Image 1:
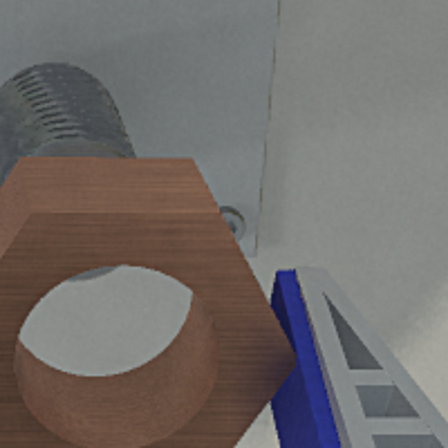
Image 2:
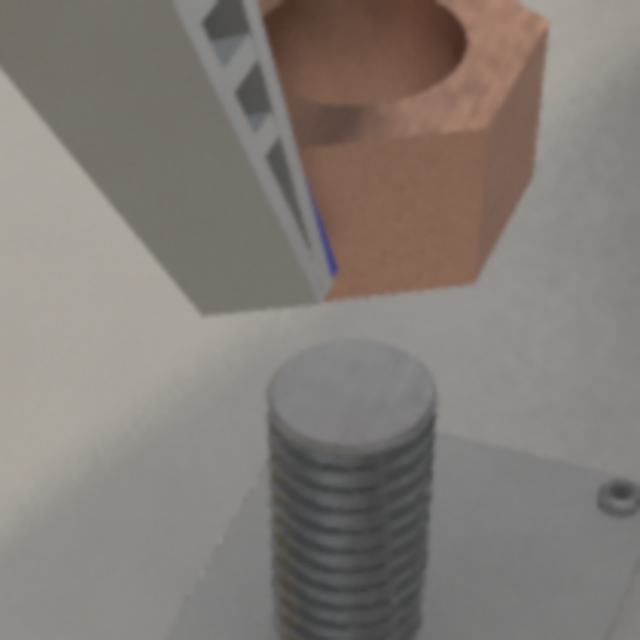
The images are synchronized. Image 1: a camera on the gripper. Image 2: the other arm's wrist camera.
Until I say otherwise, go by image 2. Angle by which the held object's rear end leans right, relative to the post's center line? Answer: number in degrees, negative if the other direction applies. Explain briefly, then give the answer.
Leading end at [354, 199]
10 mm back along its center line: [355, 110]
If it were straight, that would be at [355, 110]
The difference has a component of 0.0 px left
At about 10.24 px/mm, that's 0.0 / 10.24 = 0.0 mm
Its rear end leans asin(0.0 / 10) = 0° that way
Answer: 0
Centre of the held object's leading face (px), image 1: [98, 292]
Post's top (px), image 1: [75, 213]
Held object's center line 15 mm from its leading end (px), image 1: [114, 351]
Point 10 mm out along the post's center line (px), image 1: [83, 243]
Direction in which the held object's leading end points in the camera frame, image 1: [0.00, -0.38, 0.93]
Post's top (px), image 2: [351, 390]
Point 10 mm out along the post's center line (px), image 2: [352, 317]
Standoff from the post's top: 24.7 mm
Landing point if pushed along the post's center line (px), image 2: [351, 391]
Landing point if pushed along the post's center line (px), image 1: [76, 213]

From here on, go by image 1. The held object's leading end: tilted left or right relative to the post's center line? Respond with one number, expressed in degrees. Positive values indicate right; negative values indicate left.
0
